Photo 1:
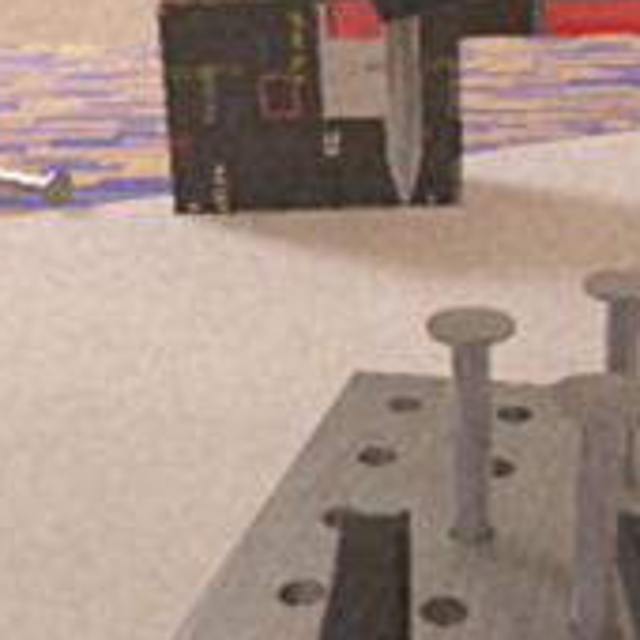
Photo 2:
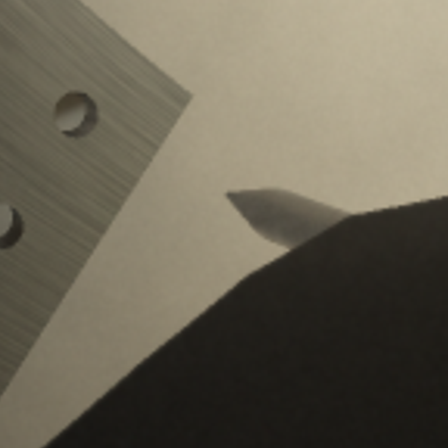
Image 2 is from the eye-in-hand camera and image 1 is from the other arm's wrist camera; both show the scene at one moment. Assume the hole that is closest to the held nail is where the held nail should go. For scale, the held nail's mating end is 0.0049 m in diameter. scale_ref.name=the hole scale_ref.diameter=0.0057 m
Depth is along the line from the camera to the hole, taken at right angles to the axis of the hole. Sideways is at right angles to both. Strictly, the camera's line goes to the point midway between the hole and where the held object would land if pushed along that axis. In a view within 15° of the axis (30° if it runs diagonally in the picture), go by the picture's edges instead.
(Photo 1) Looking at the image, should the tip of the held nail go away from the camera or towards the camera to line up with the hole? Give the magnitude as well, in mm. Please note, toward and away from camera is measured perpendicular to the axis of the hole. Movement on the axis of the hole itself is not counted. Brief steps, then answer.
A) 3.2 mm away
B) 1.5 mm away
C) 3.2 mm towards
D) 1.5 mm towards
Photo 1: tip at (405, 204), hole at (405, 405)
Photo 2: tip at (229, 195), hole at (76, 114)
Let g be the gap along the axis, d the offset away from photo 1's camera, and s the offset to the right in photo 1
s ≈ 0.9 mm
In photo 1 it looks 29.5 mm out along the axis: 0.9 g + 0.43 d = 29.5
In photo 2 it looks 15.2 mm out along the axis: 0.43 g + 0.9 d + 0.06 s = 15.2
Solving: g = 32.1 mm, d = 1.5 mm
Answer: D
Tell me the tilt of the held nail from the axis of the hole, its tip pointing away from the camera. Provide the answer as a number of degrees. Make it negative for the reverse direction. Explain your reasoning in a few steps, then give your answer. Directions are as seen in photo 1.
If it were straight, the held nail would be seen about 74° from end-on
It's seen about 73° from end-on
Its back end leans 74 - 73 = 1° towards the camera, so its tip points away from the camera
Answer: +1
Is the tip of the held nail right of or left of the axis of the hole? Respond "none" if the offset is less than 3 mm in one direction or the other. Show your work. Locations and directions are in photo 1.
Tip at (405, 204), hole at (405, 405)
Gap along the axis ≈ 32.0 mm
Pushed straight in, it lands at (411, 400)
Its miss has a component of 5.5 px right
Scale that way ≈ 6.41 px/mm
Offset = 5.5 / 6.41 = 0.9 mm
Answer: none
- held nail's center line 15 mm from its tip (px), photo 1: (402, 105)
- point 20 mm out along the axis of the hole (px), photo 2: (155, 153)
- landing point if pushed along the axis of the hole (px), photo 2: (85, 125)
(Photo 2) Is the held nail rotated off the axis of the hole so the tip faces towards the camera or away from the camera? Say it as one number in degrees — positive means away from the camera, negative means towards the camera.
+1
